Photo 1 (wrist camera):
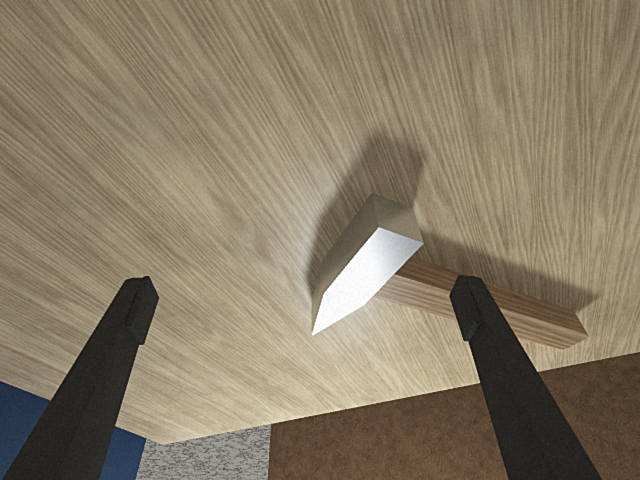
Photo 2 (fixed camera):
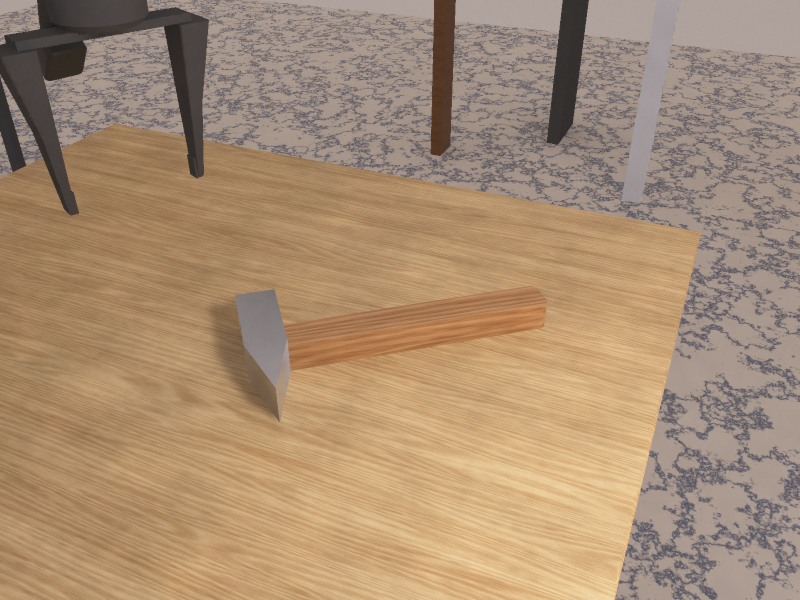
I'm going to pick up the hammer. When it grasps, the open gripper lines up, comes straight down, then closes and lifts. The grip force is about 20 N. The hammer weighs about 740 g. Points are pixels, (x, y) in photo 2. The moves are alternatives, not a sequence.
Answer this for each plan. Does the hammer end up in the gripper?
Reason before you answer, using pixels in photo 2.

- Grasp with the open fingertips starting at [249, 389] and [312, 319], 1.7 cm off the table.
Way in: clear.
The fingers overlap it by 1.3 cm from their tips.
They meet a corner or a slope.
That's too steep for friction to hold.
Answer: No

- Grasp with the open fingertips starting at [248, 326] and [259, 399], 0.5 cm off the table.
Way in: a finger hits the hammer at [238, 299].
Answer: No
